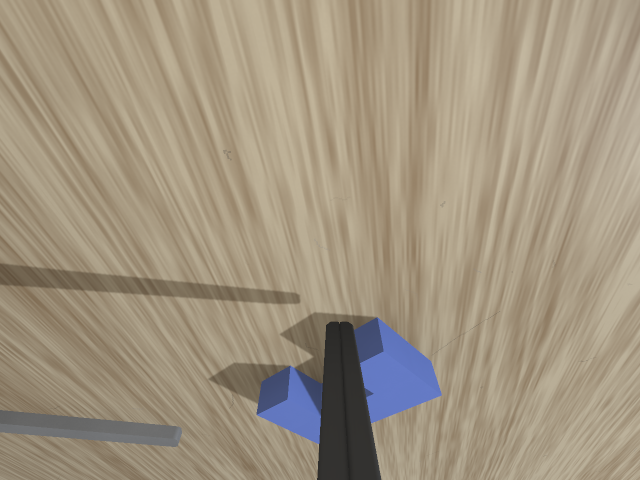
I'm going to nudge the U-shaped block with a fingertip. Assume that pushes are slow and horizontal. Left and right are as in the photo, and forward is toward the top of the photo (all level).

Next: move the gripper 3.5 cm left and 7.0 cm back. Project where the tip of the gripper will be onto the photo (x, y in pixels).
(270, 408)

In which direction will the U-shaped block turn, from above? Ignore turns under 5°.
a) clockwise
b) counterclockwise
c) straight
b

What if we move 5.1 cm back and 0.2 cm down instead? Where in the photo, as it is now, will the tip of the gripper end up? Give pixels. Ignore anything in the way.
(335, 387)

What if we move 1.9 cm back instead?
(337, 353)
